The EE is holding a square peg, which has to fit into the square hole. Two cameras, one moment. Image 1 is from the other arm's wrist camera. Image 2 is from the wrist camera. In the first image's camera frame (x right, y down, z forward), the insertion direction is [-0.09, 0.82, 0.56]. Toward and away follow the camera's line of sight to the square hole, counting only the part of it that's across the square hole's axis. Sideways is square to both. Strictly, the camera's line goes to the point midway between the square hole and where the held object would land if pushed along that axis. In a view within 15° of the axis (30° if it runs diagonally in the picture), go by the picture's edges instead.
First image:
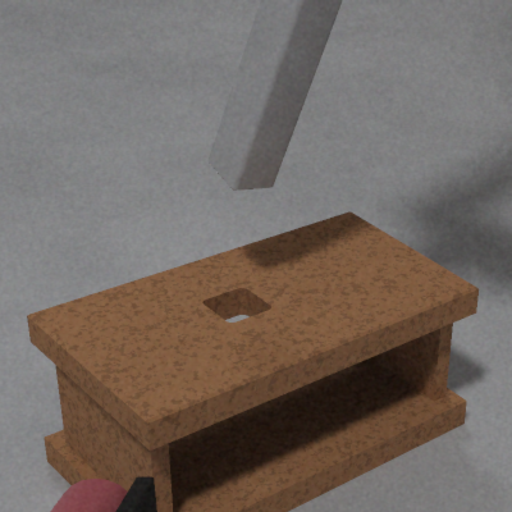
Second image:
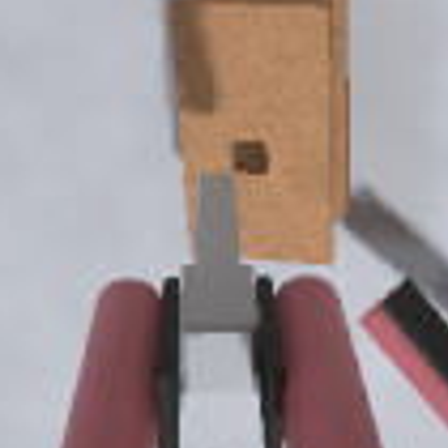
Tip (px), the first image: (240, 174)
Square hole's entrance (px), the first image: (237, 304)
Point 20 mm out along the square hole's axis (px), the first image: (234, 192)
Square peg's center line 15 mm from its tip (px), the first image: (269, 91)
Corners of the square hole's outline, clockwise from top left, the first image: (200, 301), (243, 286), (274, 308), (230, 324)
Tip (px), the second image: (216, 191)
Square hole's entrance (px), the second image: (249, 157)
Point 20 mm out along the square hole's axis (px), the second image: (228, 199)
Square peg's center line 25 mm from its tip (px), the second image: (216, 232)
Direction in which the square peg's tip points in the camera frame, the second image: [-0.03, -0.31, 0.95]
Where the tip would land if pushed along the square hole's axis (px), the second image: (239, 146)
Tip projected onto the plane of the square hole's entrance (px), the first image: (242, 294)
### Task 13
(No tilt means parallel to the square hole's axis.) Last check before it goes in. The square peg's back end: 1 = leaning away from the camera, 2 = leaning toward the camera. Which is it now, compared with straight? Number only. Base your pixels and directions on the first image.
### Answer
2
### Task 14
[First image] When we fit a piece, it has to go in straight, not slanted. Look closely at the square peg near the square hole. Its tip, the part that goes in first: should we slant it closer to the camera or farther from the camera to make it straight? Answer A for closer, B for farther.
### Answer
A
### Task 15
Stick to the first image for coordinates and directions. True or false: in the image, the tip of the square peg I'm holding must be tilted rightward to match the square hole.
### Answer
True
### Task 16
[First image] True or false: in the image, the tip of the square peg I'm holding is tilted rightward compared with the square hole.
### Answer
False
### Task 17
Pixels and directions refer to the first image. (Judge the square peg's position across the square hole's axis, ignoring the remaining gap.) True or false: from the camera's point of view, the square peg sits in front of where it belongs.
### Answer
False
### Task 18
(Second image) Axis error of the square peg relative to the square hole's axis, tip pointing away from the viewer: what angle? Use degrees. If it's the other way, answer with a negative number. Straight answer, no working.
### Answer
+16.6
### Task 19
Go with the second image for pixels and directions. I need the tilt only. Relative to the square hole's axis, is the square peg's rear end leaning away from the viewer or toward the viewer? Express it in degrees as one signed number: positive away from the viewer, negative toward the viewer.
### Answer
-16.6
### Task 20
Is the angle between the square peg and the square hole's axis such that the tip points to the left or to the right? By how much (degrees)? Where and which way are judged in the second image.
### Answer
8.7° left
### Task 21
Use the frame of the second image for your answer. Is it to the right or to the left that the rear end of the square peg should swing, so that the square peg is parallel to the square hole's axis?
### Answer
Left
